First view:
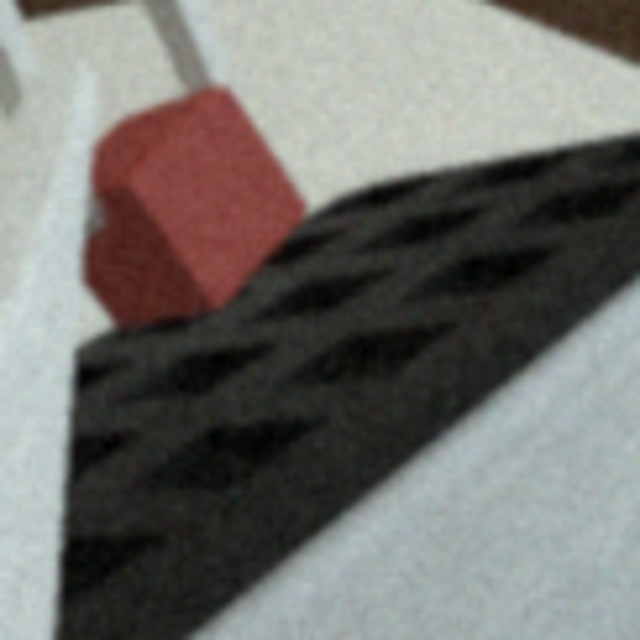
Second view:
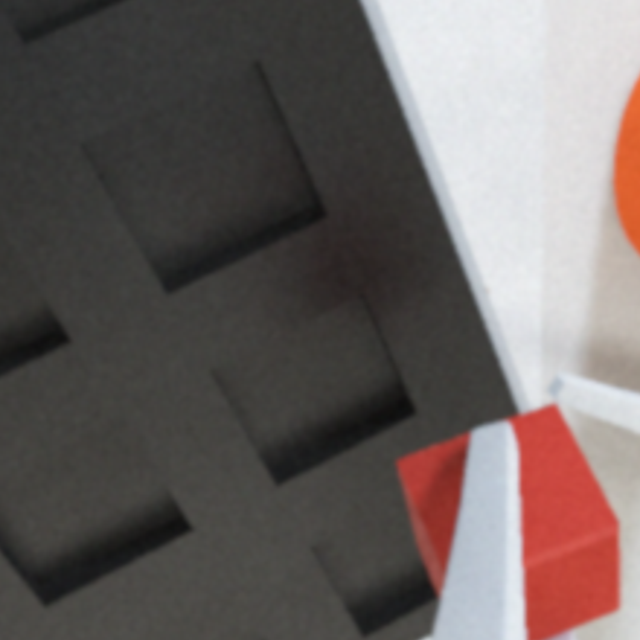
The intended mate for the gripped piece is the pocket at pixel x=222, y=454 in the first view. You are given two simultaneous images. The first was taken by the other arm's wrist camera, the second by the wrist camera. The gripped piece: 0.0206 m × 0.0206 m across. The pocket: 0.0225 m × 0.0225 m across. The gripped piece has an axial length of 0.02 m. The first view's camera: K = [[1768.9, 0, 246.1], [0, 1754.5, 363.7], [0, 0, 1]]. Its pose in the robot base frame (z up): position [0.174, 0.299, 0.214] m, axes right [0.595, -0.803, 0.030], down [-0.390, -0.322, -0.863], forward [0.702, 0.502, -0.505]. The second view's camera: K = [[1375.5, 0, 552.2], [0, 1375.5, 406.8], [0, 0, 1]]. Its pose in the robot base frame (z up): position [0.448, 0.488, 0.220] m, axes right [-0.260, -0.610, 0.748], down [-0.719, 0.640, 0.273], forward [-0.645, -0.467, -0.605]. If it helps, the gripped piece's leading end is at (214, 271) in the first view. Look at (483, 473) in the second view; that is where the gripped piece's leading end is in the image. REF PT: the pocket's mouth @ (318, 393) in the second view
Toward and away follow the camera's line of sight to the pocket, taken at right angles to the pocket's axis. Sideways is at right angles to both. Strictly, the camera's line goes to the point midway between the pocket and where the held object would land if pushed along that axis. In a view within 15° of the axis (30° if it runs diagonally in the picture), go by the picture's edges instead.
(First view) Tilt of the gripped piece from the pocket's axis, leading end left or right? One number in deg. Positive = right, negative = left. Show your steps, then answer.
Leading end at (214, 271)
20 mm back along its center line: (125, 144)
If it were straight, that would be at (161, 121)
The difference has a component of 42.1 px left
At about 8.15 px/mm, that's 42.1 / 8.15 = 5.2 mm
Its back end leans asin(5.2 / 20) = 15° that way, so its leading end points right
Final answer: 15
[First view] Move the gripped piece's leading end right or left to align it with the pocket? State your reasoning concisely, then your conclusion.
Leading end at (214, 271), pocket at (222, 454)
Gap along the axis ≈ 26.7 mm
Pushed straight in, it lands at (280, 461)
Its miss has a component of 52.4 px right
Scale that way ≈ 7.53 px/mm
Offset = 52.4 / 7.53 = 7.0 mm
Final answer: Left
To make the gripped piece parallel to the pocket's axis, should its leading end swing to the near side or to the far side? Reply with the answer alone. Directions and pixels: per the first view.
Near side
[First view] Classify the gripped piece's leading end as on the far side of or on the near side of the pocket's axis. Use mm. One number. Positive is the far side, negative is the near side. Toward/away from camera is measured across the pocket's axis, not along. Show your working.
The first view: leading end at (214, 271), pocket at (222, 454)
The second view: leading end at (483, 473), pocket at (318, 393)
Let g be the gap along the axis, d the offset away from the first view's camera, and s the offset to the right in the first view
s ≈ 7.0 mm
In the first view it looks 22.2 mm out along the axis: 0.96 g + 0.28 d = 22.2
In the second view it looks 18.7 mm out along the axis: 0.59 g - 0.59 d - 0.55 s = 18.7
Solving: g = 26.5 mm, d = -11.7 mm
Final answer: -11.7
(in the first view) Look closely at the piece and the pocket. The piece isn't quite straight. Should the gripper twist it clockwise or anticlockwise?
anticlockwise
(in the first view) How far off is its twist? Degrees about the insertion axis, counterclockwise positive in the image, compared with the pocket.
-6
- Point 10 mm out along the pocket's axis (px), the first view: (198, 388)
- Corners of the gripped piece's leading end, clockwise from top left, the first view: (208, 237), (304, 215), (219, 309), (125, 326)
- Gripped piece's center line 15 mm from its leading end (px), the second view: (527, 569)
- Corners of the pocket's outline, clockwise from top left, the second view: (209, 370), (363, 293), (418, 414), (276, 487)
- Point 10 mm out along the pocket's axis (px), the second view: (340, 432)
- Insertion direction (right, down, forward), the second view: [-0.41, -0.52, 0.75]
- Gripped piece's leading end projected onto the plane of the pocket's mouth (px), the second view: (411, 368)
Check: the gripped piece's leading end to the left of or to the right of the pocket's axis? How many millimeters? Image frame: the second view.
12.8 mm right
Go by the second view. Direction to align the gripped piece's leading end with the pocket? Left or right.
Left
